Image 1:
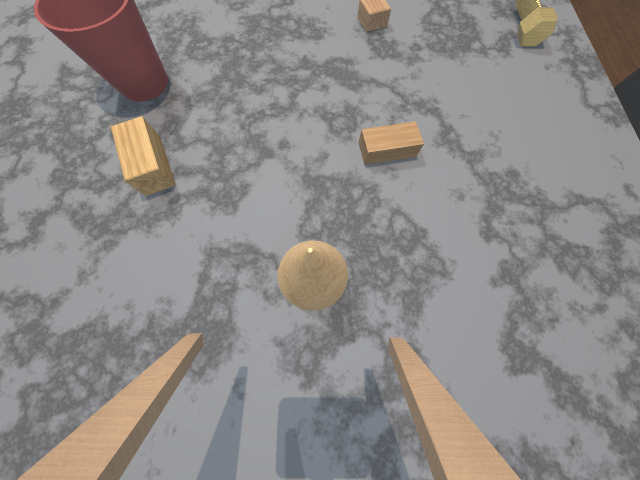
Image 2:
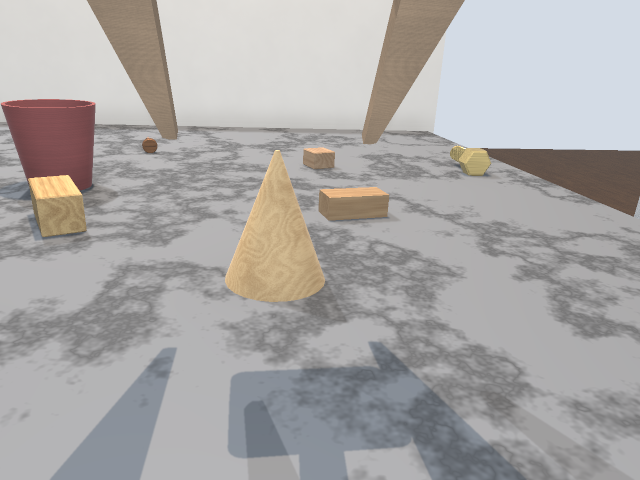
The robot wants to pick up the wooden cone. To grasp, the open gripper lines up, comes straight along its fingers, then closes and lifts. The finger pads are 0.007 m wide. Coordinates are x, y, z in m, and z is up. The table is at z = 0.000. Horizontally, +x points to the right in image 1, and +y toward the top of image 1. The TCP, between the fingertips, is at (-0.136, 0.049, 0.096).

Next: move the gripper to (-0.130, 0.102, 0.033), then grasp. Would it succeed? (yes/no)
yes
